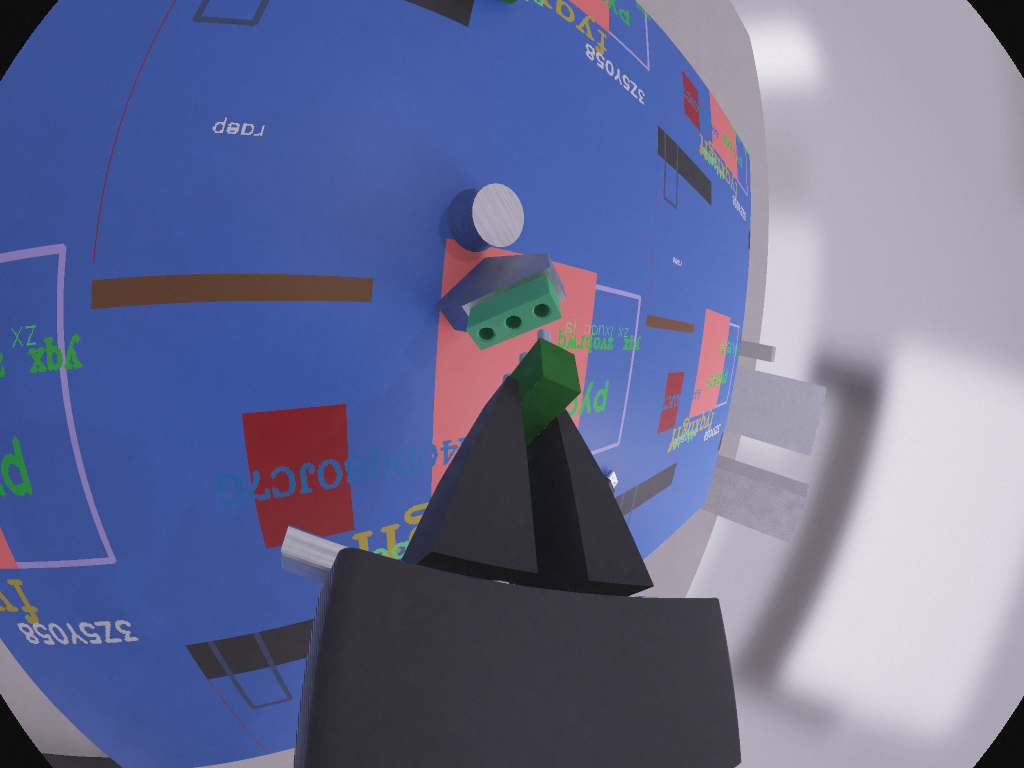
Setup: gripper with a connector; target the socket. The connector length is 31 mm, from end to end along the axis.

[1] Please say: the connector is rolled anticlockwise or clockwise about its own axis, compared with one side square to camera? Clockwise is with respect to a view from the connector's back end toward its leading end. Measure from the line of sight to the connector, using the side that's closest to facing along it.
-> clockwise
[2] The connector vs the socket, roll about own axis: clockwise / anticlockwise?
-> anticlockwise
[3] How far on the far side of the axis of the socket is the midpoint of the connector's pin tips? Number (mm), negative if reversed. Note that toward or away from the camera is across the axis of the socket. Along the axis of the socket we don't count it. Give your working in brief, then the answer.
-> Leading end at (525, 357), socket at (513, 323)
Gap along the axis ≈ 14.1 mm
Pushed straight in, it lands at (524, 334)
Its miss has a component of 11.2 px further from the camera
Scale that way ≈ 2.1 px/mm
Offset = 11.2 / 2.1 = 5.3 mm
=> 5.3
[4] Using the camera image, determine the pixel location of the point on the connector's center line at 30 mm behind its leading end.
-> (527, 419)
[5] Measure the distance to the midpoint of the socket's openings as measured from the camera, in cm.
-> 14.4 cm
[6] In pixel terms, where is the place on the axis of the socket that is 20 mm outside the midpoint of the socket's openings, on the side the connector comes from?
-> (513, 356)
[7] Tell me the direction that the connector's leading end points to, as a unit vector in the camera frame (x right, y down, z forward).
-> [0.01, -0.69, 0.72]
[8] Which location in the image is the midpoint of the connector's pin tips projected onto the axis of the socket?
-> (513, 345)
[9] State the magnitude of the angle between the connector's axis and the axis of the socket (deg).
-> 0°
